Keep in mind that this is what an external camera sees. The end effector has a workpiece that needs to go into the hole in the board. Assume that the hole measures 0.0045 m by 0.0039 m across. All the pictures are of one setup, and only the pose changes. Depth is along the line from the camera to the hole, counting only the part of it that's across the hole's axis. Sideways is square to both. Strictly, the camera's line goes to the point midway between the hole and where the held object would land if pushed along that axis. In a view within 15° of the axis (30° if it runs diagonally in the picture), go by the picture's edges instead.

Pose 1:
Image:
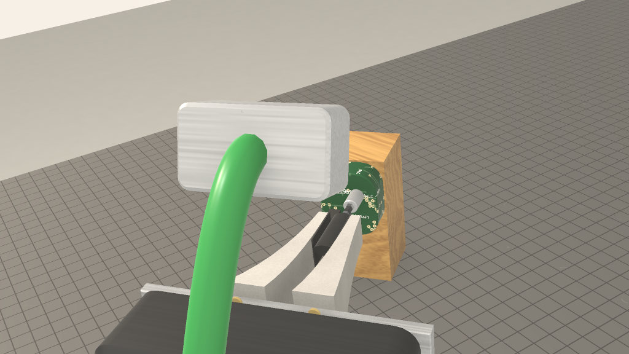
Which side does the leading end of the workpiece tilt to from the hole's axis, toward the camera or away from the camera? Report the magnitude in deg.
0°
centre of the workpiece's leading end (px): (350, 206)
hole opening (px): (350, 206)
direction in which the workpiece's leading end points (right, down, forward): [0.34, -0.47, 0.82]

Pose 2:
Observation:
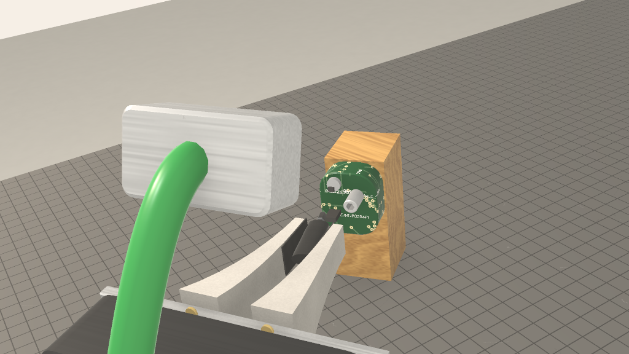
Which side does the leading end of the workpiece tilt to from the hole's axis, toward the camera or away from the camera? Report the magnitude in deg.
4° away
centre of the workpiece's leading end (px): (323, 213)
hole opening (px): (350, 206)
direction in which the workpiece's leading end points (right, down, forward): [0.24, -0.46, 0.85]

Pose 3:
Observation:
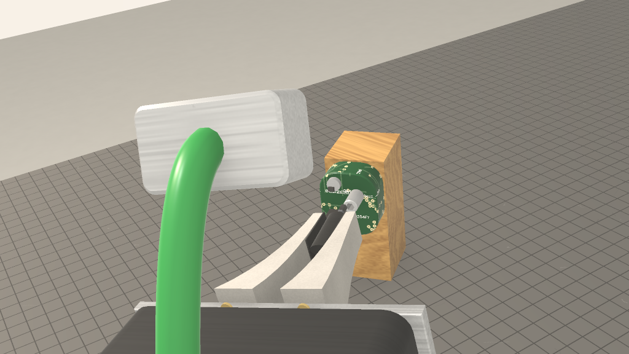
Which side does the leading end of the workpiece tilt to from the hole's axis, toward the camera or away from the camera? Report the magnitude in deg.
1° away
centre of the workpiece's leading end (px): (344, 205)
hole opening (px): (350, 206)
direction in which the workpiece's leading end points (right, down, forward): [0.30, -0.47, 0.83]

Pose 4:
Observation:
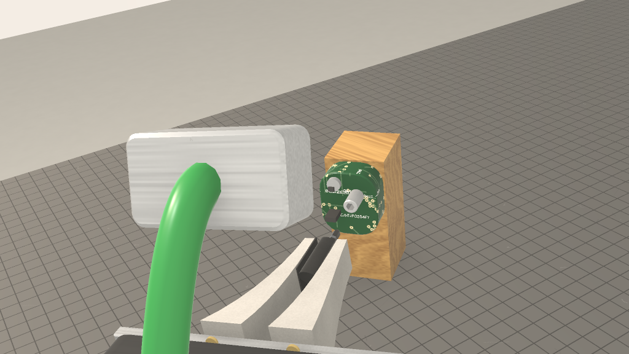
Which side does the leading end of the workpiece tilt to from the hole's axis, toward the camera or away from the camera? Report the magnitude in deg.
1° away
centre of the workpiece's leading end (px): (337, 231)
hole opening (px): (350, 206)
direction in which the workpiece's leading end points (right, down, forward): [0.33, -0.45, 0.83]

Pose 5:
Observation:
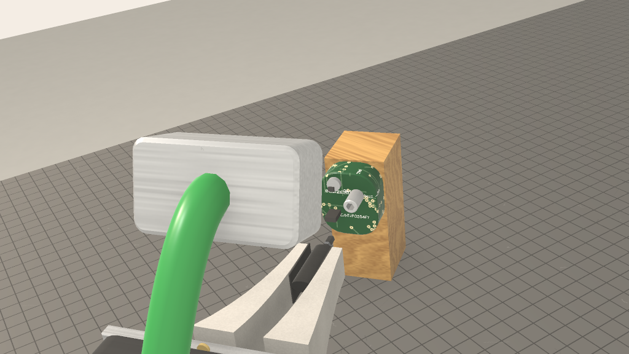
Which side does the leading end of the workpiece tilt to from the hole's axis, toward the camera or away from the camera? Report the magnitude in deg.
0°
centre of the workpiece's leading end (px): (332, 236)
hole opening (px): (350, 206)
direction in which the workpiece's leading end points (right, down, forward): [0.34, -0.47, 0.82]

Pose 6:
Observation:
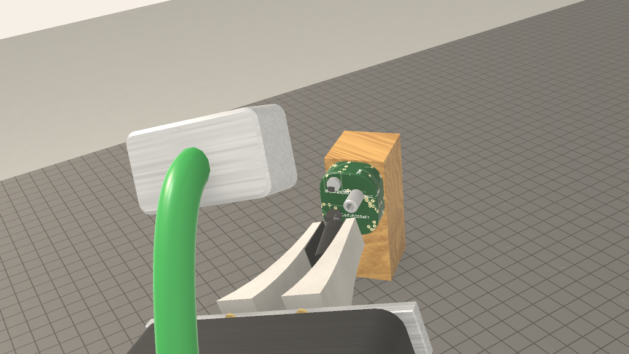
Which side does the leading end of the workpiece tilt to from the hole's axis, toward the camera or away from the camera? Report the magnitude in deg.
5° away
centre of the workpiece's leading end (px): (339, 213)
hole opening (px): (350, 206)
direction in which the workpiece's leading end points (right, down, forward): [0.19, -0.47, 0.86]
